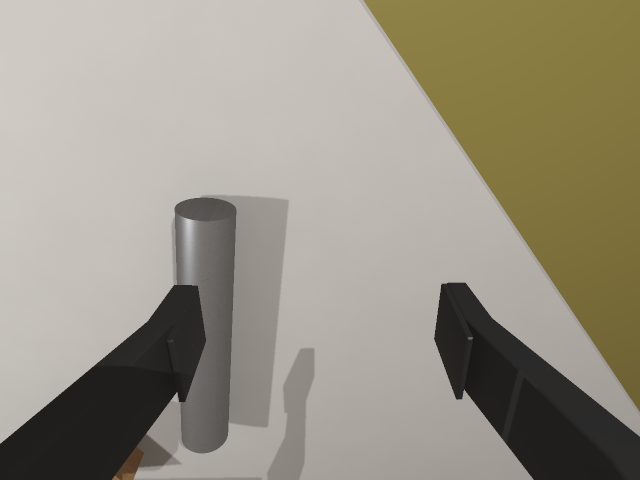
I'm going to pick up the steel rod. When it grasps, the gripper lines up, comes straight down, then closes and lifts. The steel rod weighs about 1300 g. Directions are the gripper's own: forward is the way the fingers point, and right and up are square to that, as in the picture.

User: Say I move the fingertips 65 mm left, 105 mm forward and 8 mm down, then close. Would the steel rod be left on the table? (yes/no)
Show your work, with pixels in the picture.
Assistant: Open fingertips: [130, 215] and [273, 214]
Their height above the table: 27 mm
Way in: clear.
The fingers overlap it by 7 mm from their tips.
They meet a corner or a slope.
That's too steep for friction to hold.
Answer: yes

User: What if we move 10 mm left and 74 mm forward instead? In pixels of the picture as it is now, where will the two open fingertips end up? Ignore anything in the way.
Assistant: [216, 223] and [379, 222]

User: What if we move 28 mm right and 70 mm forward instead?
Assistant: [296, 226] and [461, 224]
